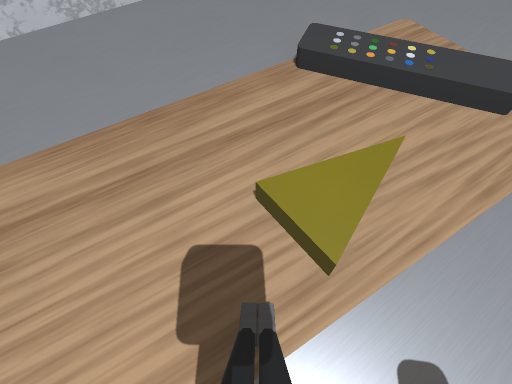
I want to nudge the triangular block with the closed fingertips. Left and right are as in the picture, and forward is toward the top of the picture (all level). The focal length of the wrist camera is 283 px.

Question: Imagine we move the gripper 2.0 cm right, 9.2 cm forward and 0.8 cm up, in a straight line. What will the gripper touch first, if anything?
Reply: The triangular block

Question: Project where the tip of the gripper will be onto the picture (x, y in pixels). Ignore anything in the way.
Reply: (287, 156)

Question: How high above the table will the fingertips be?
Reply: 1.6 cm

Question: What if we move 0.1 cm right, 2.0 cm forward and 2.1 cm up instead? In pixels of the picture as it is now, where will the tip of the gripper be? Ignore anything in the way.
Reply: (259, 254)

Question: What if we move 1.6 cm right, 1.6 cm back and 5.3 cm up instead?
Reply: (308, 327)

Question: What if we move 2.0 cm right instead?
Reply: (297, 309)

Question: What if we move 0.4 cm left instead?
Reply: (250, 309)

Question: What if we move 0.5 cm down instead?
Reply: (257, 311)
